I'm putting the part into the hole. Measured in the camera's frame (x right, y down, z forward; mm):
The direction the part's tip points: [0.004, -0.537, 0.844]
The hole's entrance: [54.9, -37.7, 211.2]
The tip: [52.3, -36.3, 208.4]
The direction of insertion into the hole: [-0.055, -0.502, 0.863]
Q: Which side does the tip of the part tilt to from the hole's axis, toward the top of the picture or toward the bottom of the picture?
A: Up
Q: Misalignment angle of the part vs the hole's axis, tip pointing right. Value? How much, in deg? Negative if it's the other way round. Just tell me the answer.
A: 3.3
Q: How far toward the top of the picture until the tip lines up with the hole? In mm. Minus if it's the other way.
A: -0.2
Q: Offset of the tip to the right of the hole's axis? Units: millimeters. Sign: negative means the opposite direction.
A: -2.7
